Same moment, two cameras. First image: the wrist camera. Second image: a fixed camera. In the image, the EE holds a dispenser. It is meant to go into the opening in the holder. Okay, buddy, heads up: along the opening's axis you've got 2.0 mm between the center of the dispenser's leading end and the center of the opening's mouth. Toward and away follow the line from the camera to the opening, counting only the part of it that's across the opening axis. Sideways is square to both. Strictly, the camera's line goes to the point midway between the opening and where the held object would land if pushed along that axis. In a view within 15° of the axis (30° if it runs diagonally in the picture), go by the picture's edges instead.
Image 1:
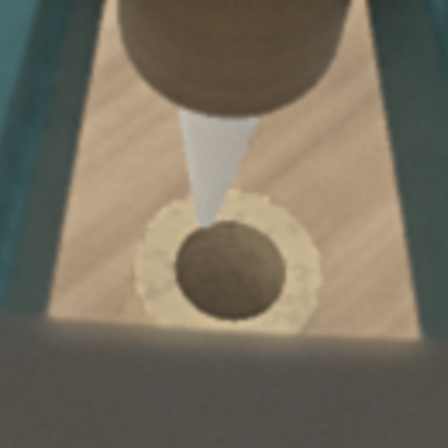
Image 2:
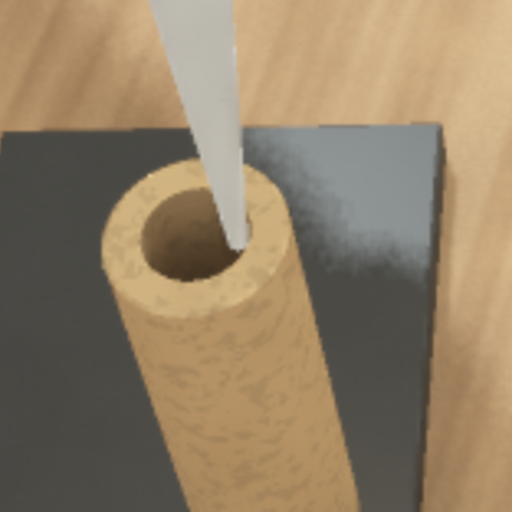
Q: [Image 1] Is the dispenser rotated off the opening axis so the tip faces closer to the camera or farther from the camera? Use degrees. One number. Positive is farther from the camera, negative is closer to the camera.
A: 10
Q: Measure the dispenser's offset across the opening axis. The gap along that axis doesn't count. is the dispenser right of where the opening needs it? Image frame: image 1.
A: no
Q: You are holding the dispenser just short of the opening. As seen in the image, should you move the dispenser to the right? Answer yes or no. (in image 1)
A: Yes
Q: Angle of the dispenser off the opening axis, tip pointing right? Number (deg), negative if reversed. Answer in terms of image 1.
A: 3
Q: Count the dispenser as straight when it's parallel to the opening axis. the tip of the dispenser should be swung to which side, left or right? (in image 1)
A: left
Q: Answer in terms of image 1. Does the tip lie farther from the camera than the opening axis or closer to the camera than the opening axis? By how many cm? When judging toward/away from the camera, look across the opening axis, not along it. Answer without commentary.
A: Farther, 0.39 cm
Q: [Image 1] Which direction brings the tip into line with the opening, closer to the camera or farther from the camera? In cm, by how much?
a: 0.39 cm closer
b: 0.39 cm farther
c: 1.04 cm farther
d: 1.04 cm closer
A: a
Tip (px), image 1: [205, 218]
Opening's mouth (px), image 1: [230, 270]
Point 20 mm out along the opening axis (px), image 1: [261, 181]
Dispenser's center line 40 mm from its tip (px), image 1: [225, 62]
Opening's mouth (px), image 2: [195, 234]
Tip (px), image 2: [238, 243]
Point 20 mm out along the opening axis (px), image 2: [164, 129]
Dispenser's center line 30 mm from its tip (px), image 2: [199, 39]
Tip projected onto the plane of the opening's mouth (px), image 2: [241, 253]
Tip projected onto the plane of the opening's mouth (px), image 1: [203, 227]
